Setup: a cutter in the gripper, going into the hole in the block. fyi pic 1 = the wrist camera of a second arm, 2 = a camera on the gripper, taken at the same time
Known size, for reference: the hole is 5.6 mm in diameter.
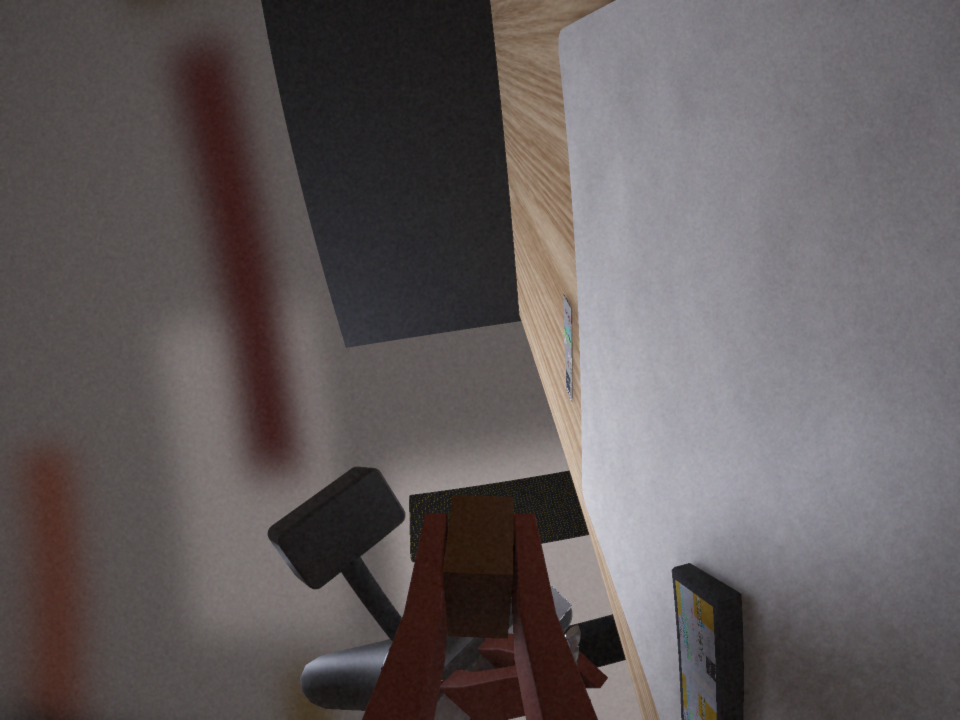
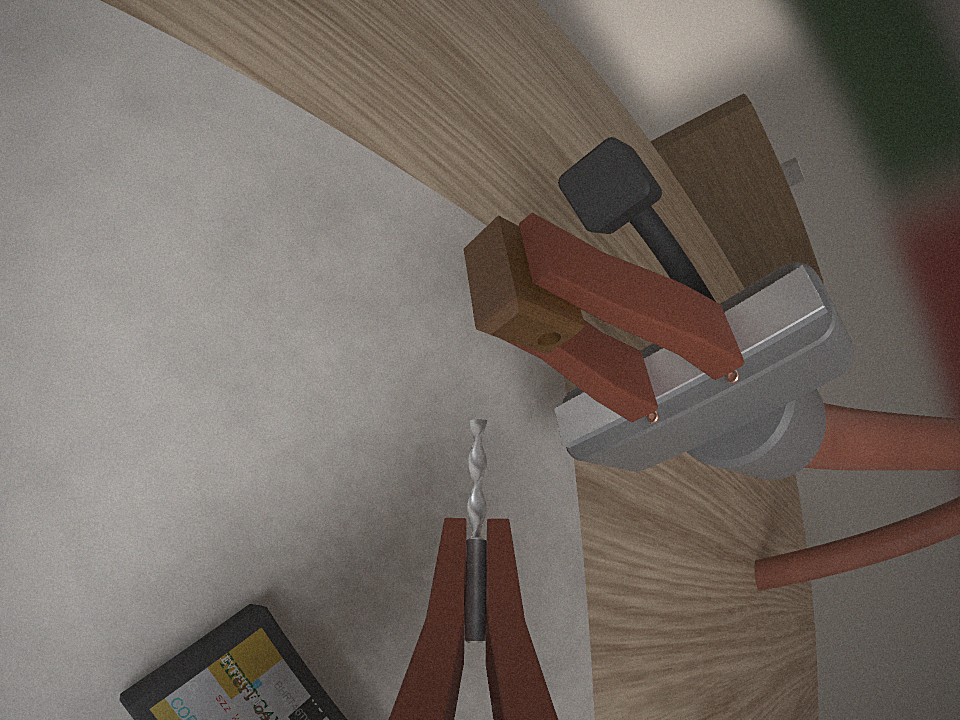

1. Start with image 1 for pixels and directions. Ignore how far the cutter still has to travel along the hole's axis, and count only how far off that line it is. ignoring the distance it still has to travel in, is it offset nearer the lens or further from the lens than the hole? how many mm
further from the lens, 6.2 mm
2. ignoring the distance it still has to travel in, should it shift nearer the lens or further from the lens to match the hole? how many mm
nearer the lens, 6.2 mm
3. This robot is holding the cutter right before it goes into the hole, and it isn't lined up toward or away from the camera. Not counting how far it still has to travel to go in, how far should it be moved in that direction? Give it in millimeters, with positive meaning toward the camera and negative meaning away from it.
+6.2 mm
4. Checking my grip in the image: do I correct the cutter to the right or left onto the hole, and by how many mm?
Left, 23.9 mm
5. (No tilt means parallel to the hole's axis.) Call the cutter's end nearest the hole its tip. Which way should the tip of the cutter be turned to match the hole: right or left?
Right
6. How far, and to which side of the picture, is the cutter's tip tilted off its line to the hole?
5.7° to the left
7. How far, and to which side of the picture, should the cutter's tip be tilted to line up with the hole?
5.7° to the right
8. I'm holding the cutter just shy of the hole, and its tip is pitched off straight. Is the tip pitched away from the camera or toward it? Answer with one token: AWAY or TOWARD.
TOWARD
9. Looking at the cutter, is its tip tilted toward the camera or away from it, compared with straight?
toward
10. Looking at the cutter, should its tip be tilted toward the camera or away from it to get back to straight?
away
